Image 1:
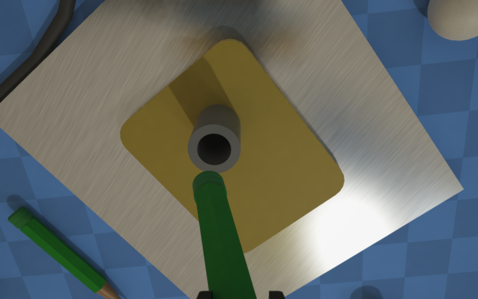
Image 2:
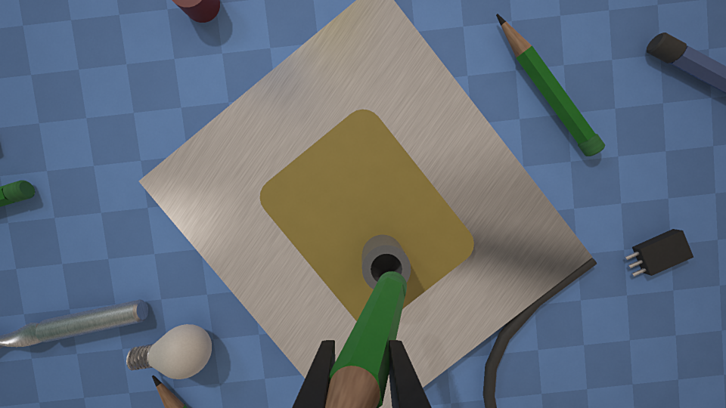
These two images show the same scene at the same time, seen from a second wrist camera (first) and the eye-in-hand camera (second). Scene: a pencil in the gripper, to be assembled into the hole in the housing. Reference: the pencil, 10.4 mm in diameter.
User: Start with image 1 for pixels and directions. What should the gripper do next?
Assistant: Swing the pencil's tail end 11° left, pivoting on its leading end. Then push it straight in.
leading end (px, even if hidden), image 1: (207, 183)
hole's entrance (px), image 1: (214, 149)
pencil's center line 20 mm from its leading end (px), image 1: (215, 217)
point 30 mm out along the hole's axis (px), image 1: (207, 185)
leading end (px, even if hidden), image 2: (392, 285)
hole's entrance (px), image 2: (386, 269)
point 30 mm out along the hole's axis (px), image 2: (392, 291)
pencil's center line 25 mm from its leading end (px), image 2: (383, 309)
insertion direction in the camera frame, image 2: [0.00, -0.06, 1.00]
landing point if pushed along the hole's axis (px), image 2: (387, 266)
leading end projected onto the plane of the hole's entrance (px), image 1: (213, 152)
